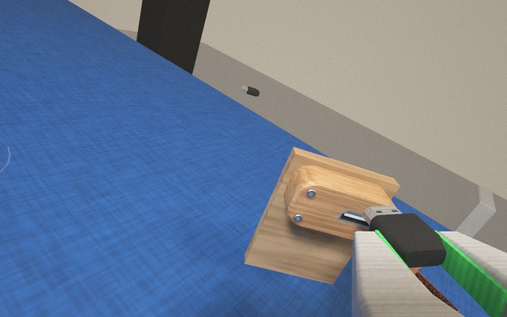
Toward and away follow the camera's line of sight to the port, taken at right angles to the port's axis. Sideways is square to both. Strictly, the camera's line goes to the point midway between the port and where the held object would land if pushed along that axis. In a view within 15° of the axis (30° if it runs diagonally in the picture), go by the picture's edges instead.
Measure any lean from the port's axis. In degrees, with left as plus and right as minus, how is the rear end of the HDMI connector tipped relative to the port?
-8°
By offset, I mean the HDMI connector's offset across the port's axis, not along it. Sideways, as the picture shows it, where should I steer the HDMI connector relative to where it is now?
Further left
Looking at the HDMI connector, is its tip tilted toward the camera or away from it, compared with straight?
away
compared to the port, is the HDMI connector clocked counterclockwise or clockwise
counterclockwise
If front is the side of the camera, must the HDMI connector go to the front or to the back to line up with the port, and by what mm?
To the back, 7.3 mm.
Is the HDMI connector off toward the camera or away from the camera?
toward the camera
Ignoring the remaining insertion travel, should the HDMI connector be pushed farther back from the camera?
Yes.
